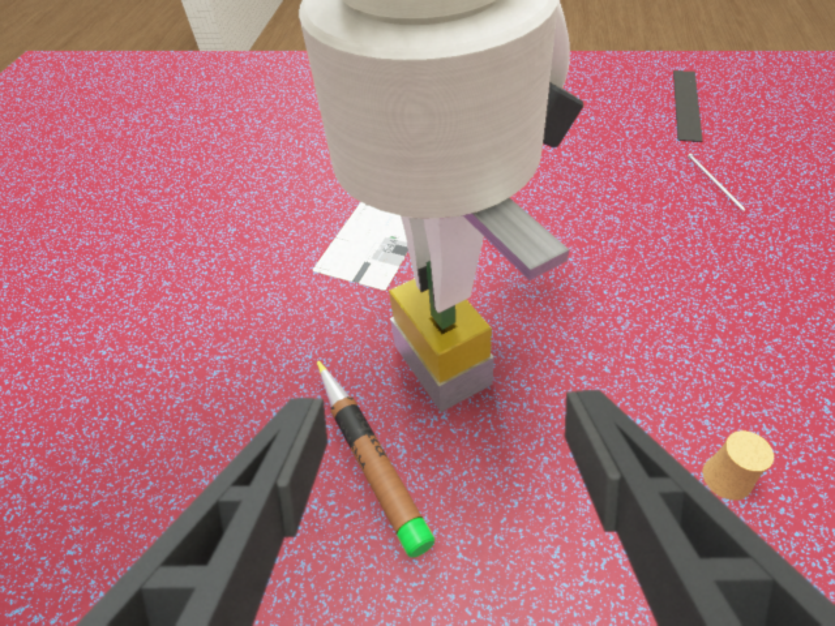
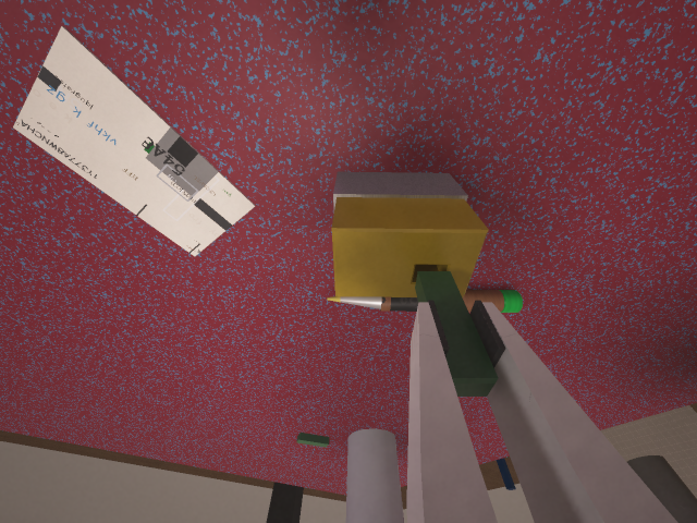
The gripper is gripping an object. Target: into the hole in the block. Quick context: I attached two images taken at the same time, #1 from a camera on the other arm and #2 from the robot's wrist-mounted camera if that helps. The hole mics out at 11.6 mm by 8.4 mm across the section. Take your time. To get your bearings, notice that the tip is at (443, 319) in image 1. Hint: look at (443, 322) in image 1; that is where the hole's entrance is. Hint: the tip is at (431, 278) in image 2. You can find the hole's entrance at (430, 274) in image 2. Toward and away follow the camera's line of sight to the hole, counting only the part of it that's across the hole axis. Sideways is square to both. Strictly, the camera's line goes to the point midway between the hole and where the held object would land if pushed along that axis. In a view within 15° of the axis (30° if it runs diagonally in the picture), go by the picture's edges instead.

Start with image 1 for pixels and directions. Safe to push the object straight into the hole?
Yes. It's lined up and straight, so slide it straight in.
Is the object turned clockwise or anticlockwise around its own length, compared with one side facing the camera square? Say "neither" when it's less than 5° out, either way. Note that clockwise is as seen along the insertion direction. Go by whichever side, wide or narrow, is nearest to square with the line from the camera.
Anticlockwise
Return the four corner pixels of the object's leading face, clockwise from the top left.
(432, 316), (443, 310), (453, 323), (442, 328)
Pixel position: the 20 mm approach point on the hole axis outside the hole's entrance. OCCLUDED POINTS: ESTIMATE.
(441, 296)
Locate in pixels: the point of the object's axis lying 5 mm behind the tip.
(442, 313)
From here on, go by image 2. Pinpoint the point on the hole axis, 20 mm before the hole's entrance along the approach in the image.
(445, 318)
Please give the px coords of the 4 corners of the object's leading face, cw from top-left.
(419, 271), (446, 271), (443, 284), (416, 284)
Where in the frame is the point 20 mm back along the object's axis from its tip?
(447, 324)
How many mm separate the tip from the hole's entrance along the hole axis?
2 mm
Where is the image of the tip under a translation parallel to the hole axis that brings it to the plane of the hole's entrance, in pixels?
(430, 274)
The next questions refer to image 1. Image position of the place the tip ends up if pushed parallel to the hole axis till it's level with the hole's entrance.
(443, 322)
